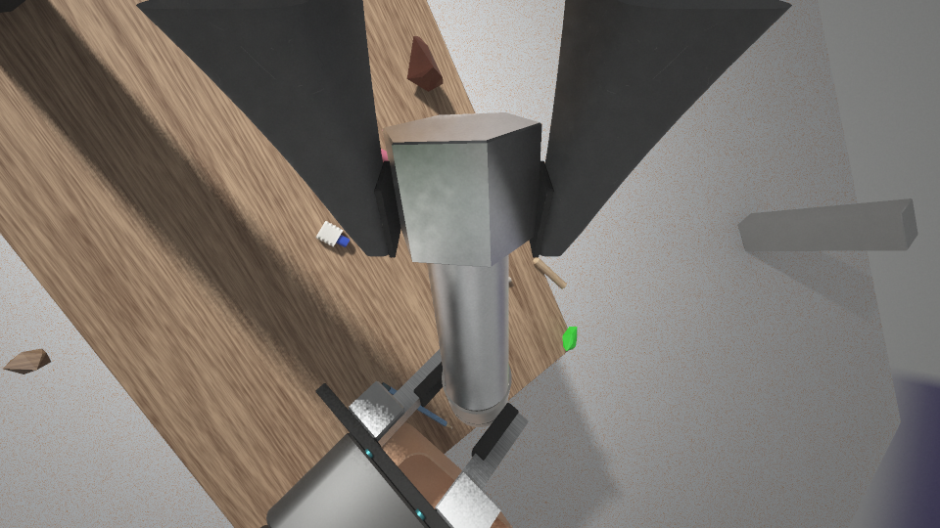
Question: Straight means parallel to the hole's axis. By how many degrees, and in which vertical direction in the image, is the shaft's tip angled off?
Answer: 24° down
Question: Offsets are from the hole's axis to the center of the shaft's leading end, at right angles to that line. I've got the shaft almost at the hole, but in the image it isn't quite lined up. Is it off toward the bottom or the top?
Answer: bottom
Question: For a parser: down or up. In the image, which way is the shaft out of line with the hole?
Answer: down
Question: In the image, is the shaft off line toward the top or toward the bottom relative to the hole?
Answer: Toward the bottom
